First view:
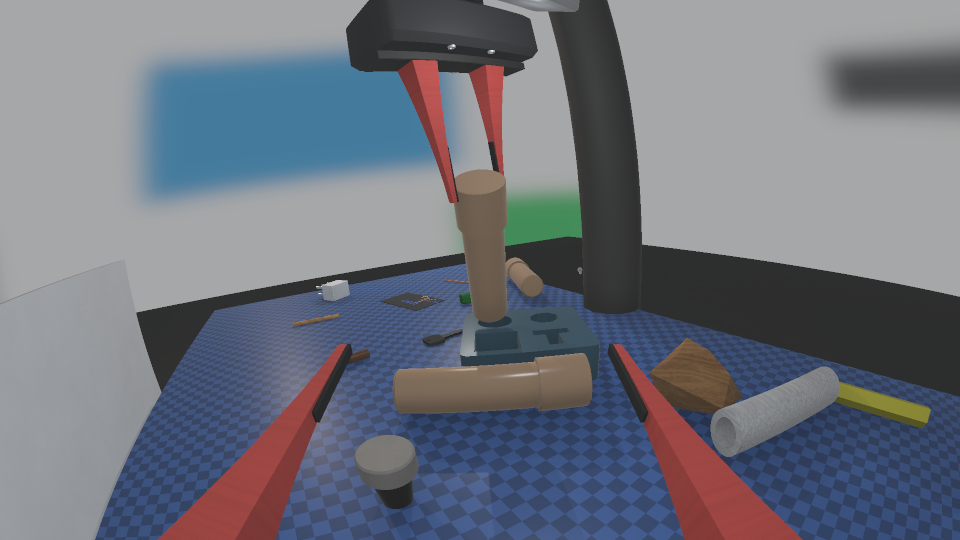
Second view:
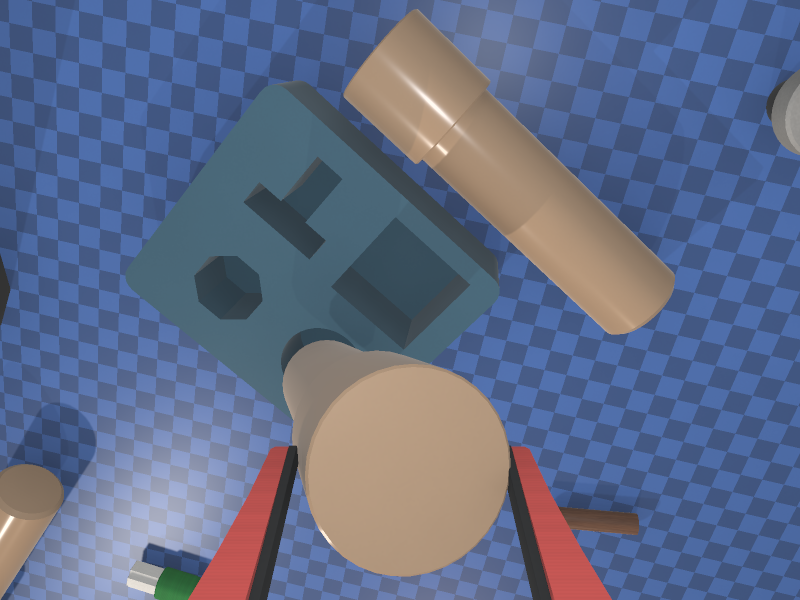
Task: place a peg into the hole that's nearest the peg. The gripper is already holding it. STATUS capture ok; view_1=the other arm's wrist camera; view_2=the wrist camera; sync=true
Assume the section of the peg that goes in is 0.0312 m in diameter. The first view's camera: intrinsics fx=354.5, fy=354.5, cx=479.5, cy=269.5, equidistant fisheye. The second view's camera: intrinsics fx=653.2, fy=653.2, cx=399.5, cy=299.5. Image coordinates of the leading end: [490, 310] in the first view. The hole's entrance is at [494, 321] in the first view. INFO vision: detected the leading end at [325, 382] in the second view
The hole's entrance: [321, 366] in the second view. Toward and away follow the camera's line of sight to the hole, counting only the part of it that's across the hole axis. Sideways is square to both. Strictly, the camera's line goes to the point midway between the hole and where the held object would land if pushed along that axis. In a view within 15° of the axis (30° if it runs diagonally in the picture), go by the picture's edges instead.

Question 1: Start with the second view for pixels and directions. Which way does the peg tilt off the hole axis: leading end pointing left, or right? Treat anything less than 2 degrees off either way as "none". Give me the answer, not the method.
Left

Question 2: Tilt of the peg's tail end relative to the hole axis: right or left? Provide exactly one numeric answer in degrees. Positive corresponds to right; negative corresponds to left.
9

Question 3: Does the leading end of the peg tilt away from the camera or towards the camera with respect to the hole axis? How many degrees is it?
Away, 28 degrees

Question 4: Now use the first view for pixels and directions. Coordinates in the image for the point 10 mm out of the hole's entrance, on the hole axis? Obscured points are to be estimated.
[494, 310]

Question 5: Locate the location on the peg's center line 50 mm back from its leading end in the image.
[486, 268]

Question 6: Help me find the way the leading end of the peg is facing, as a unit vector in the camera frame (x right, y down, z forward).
[0.08, 0.75, 0.66]

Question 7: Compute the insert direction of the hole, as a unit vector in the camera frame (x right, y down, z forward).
[0.07, 0.98, 0.21]

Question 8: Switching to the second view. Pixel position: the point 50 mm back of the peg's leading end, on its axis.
[346, 403]

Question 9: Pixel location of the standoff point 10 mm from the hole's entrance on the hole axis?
[315, 378]

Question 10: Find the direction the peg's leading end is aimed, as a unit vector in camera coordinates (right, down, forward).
[-0.23, 0.00, 0.97]

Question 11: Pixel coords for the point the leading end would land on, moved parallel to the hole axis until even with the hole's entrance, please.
[332, 368]

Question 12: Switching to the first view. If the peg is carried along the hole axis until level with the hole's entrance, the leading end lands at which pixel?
[490, 322]
